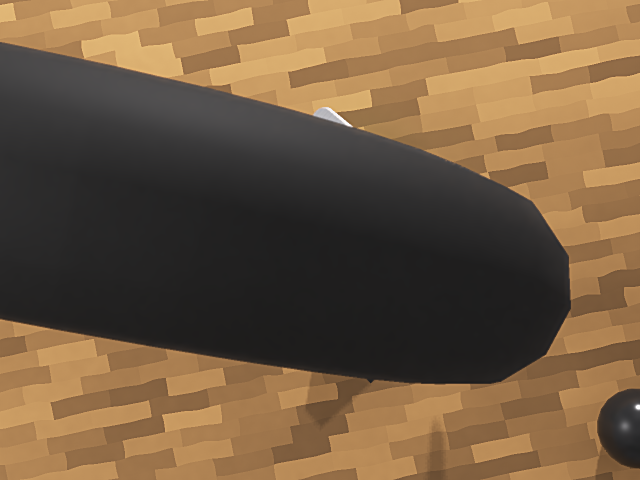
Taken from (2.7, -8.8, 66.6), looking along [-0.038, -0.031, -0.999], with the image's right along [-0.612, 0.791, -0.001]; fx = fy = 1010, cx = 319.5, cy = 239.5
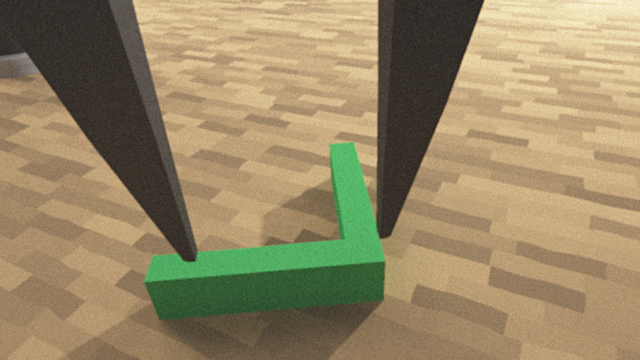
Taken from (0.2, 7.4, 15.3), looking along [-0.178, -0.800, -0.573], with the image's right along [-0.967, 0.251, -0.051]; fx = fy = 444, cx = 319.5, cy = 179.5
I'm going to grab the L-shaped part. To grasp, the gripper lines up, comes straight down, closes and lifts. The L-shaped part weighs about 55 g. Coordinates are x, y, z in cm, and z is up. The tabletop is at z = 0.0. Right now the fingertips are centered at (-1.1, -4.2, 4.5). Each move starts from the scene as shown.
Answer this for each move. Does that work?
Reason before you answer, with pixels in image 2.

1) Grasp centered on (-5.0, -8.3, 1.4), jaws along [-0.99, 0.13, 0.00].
Open fingertips: (292, 227) and (423, 211)
Their height above the table: 1.4 cm
Way in: clear.
The fingers overlap it by 1.0 cm from their tips.
Width at the pads: 1.4 cm
Once gripped, the pads press on it head-on.
Weight: about 55 g
Center of mass: (310, 239), 2.4 cm horizontally from the middle of where it's gripped
The pads can hold that.
Answer: Yes.

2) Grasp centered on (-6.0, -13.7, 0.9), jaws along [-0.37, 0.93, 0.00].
Open fingertips: (312, 145) and (381, 191)
Their height above the table: 0.9 cm
Way in: clear.
The fingers overlap it by 1.5 cm from their tips.
They meet a corner or a slope.
That's too steep for friction to hold.
Answer: No.
